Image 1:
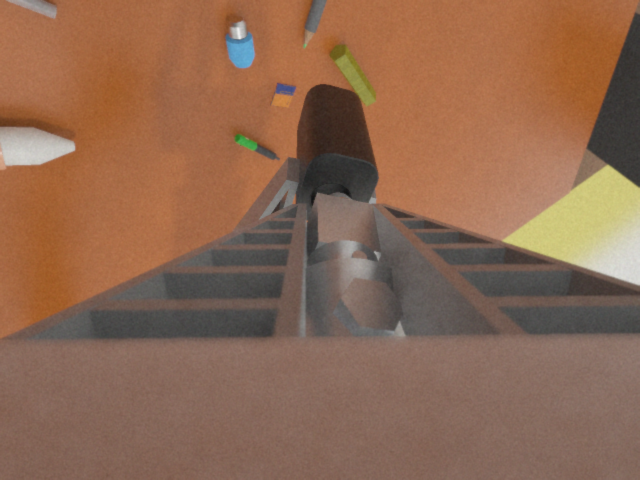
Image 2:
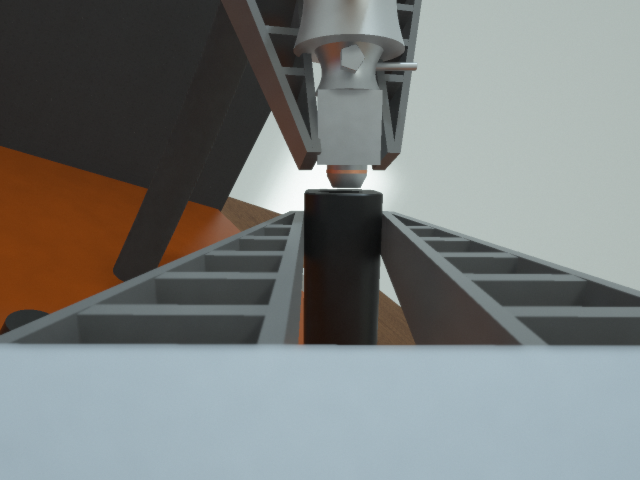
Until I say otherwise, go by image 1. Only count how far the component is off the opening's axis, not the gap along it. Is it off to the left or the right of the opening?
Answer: right
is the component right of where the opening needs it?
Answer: yes
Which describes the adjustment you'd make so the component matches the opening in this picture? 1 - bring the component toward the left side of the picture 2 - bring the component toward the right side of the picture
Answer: 1
